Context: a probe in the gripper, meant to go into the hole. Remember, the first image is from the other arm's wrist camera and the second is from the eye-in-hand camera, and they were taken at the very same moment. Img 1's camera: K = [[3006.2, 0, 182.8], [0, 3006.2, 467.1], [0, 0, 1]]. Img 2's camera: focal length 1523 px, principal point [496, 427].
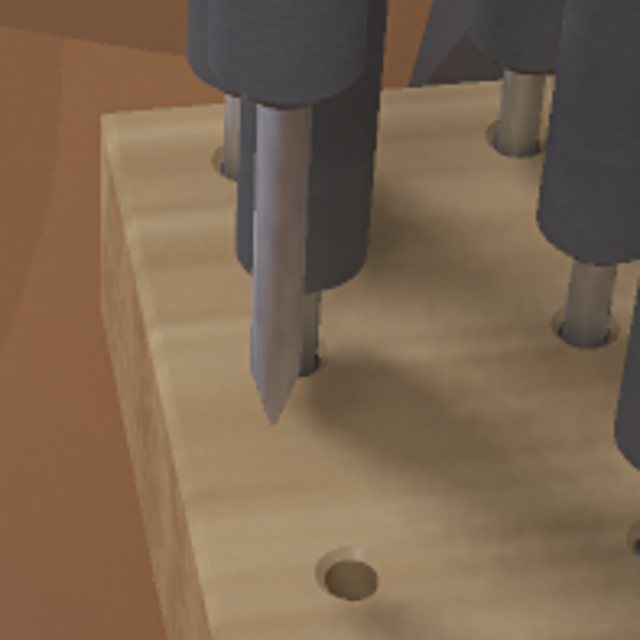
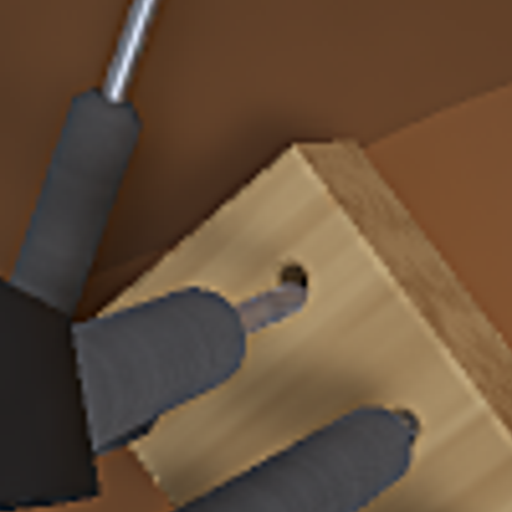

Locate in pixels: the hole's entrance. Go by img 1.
[352, 573]
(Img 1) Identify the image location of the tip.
[273, 422]
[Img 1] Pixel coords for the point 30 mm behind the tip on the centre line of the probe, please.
[286, 51]
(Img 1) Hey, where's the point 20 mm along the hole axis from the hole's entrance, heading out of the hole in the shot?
[371, 362]
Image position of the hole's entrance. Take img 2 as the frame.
[290, 280]
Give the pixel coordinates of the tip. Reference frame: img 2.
[307, 291]
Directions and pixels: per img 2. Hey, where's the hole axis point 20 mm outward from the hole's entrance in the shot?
[219, 301]
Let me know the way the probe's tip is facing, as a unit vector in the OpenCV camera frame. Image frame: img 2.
[0.22, -0.23, 0.95]
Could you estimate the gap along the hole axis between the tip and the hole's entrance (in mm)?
11 mm
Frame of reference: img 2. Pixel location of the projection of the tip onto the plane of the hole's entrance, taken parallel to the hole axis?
[342, 280]
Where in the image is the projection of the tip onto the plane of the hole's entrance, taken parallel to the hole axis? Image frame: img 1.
[266, 540]
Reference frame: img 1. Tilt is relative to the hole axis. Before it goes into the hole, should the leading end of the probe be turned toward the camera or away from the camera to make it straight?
away
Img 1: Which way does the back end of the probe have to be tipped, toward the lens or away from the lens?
Toward the lens
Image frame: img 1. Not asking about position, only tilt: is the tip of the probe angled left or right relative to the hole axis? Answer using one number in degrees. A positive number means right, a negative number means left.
0.9
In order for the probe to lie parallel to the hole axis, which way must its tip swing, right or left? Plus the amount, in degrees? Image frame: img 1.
Left, 0.9°
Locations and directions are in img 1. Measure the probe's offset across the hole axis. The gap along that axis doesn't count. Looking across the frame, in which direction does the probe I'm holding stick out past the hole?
To the left.
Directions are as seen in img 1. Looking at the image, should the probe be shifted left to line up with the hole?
No
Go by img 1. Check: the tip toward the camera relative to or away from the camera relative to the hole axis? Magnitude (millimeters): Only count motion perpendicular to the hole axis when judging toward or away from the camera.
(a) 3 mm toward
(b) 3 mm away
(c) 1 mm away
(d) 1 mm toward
b
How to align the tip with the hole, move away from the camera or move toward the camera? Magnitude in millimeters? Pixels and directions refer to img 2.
Away, 6 mm
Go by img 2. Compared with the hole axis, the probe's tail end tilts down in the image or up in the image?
Down
